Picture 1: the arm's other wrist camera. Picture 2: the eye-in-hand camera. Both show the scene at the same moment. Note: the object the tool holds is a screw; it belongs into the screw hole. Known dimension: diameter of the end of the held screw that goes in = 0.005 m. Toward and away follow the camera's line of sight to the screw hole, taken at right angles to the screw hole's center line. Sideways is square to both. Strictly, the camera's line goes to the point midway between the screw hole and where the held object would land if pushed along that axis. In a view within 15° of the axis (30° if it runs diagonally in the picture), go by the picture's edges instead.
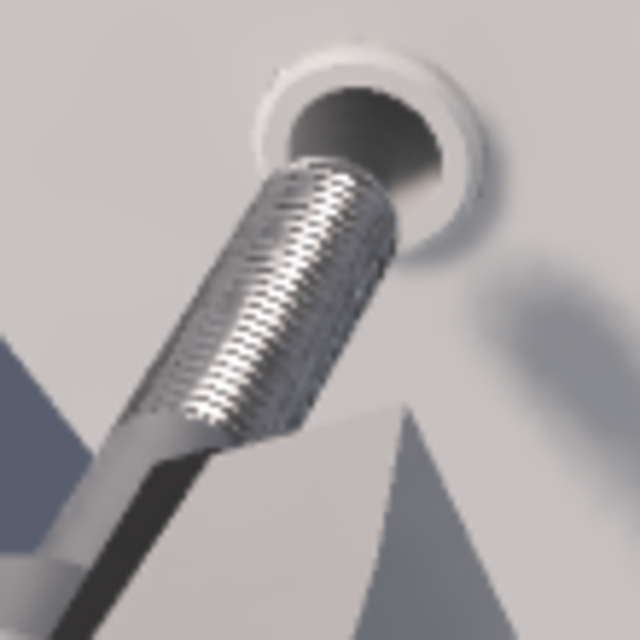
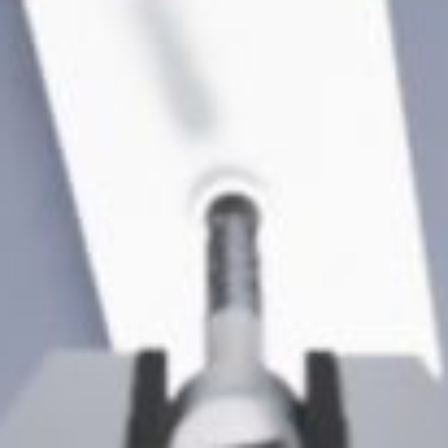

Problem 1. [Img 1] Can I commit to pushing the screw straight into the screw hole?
Yes. It's lined up and straight, so guide it straight in.
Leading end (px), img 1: (330, 219)
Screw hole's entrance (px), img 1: (365, 158)
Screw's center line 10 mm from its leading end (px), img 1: (253, 351)
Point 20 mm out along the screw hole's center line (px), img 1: (208, 423)
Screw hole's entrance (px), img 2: (232, 218)
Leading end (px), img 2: (233, 240)
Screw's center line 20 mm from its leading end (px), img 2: (234, 343)
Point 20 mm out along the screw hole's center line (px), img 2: (235, 315)
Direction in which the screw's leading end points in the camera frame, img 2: [-0.02, -0.46, 0.89]
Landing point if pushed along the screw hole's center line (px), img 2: (232, 218)
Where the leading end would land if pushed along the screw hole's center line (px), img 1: (365, 159)
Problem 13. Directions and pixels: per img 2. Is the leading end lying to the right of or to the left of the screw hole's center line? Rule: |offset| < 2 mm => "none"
none
